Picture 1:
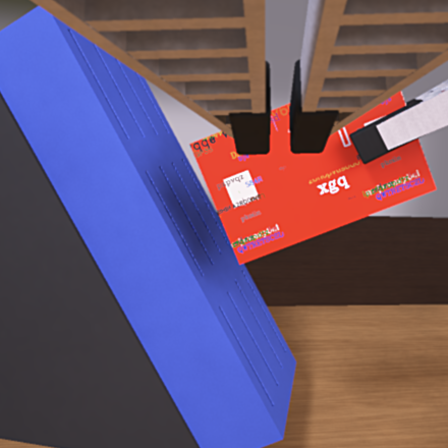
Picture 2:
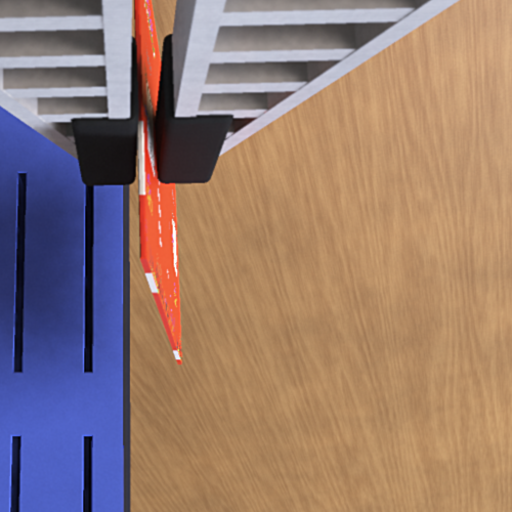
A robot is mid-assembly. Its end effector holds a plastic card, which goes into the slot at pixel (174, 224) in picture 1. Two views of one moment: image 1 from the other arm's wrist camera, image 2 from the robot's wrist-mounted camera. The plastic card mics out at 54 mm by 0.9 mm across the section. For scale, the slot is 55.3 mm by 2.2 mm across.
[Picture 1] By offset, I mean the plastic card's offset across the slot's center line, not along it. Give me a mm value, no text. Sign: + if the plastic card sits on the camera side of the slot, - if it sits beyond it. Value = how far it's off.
22.0
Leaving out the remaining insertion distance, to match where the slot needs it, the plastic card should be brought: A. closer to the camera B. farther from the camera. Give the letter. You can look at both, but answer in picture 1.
B
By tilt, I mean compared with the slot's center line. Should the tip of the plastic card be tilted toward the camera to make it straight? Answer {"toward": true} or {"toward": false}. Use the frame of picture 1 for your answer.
{"toward": false}
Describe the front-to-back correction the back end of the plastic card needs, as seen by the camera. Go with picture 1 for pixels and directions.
Leaning toward the camera
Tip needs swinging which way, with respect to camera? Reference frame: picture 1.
Away from the camera.
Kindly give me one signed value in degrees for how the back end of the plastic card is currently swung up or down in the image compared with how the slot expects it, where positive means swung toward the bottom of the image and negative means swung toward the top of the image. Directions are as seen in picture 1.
+5.5°
